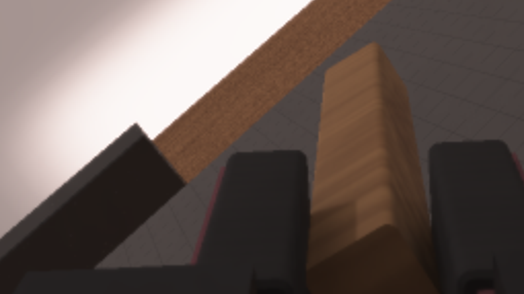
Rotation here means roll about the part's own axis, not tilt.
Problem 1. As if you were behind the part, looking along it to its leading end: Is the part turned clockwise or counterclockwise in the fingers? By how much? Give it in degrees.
28.8° counterclockwise
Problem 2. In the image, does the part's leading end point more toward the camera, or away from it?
away
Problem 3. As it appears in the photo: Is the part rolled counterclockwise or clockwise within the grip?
counterclockwise
